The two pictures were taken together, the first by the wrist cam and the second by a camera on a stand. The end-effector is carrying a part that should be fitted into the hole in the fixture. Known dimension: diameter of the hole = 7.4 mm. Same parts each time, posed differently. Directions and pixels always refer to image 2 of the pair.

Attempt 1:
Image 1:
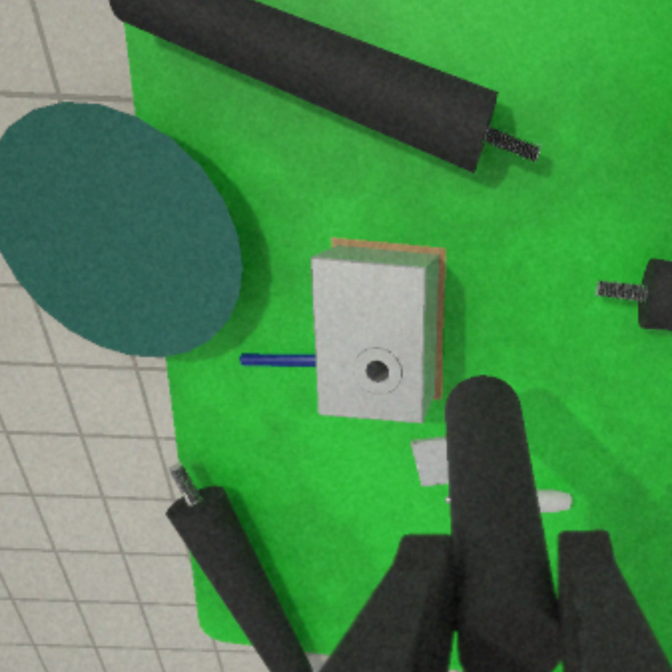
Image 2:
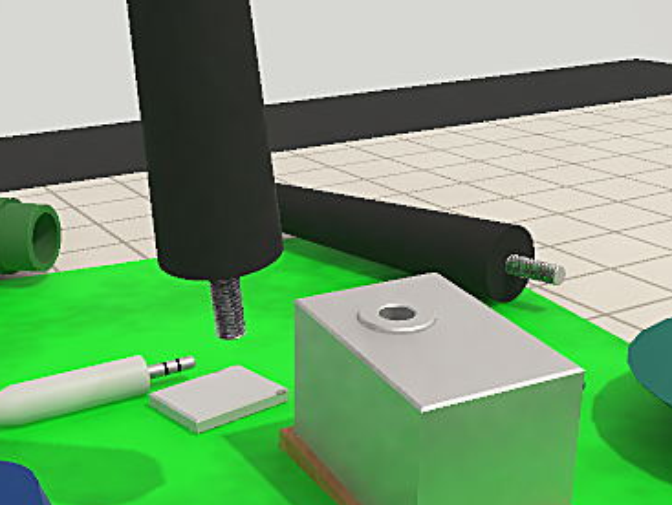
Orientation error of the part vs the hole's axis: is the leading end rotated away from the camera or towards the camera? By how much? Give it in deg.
away, 3 deg
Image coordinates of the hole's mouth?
(396, 312)

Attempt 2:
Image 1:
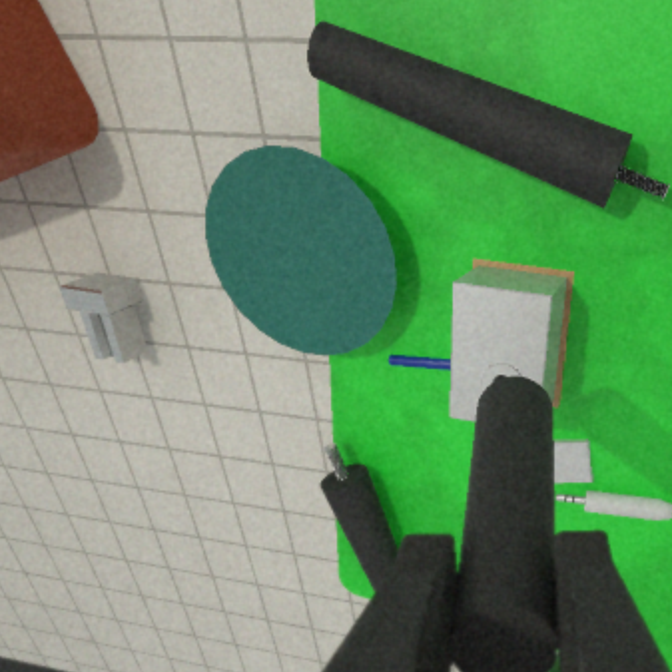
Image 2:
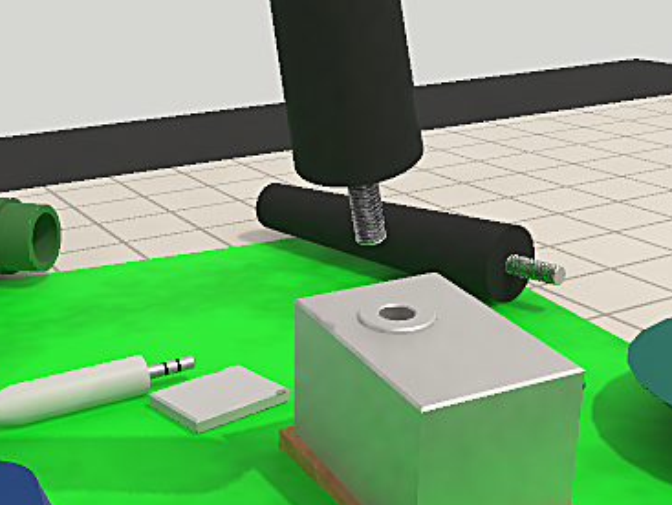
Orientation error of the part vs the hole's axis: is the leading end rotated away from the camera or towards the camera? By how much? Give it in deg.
away, 10 deg
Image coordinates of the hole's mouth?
(396, 312)

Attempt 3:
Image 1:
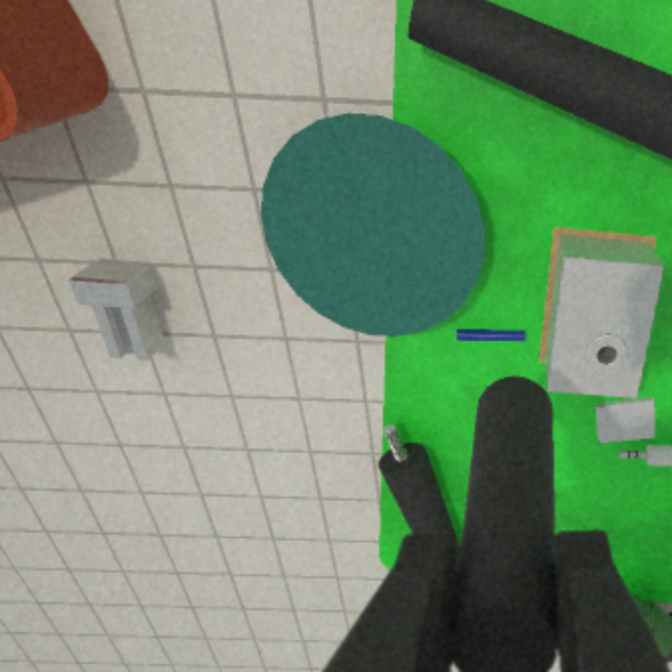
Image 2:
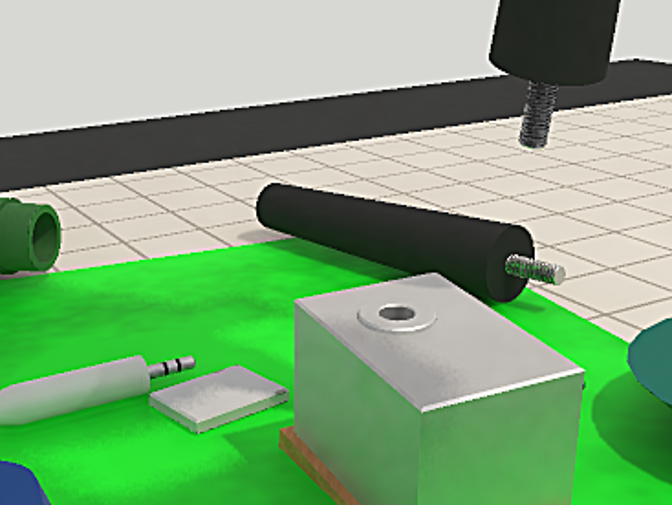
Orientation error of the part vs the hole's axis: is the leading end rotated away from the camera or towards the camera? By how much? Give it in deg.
away, 7 deg
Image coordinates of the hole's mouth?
(396, 312)

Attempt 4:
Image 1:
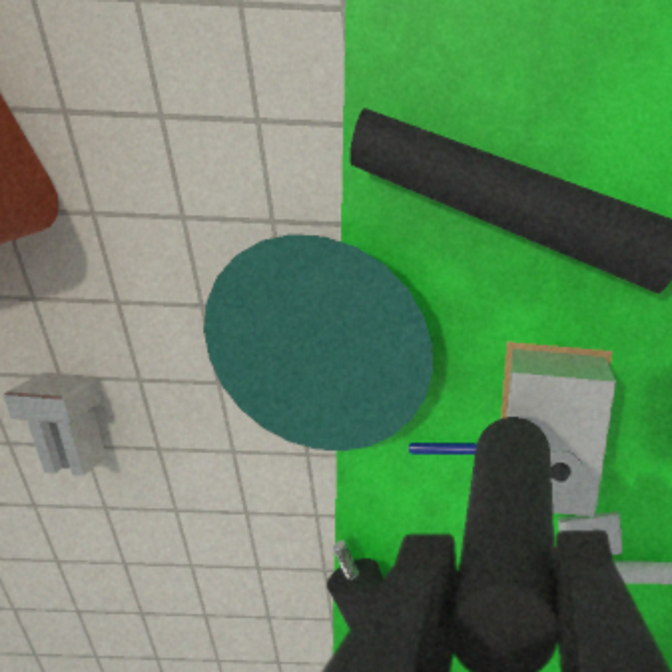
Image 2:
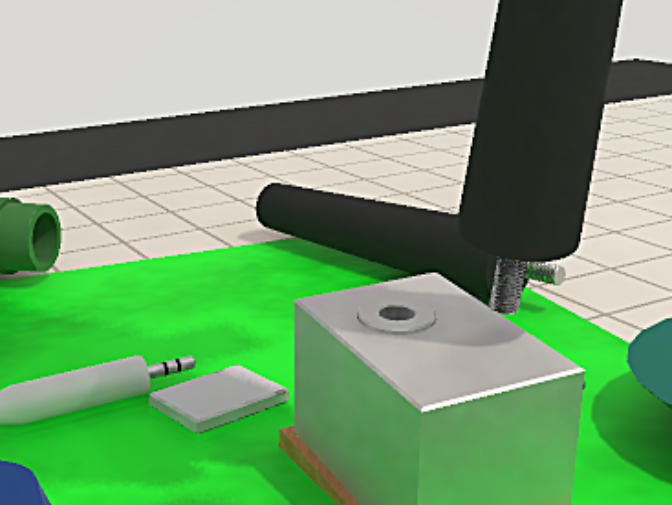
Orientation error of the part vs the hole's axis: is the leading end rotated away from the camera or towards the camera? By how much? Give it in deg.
away, 7 deg
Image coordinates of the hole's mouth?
(396, 312)
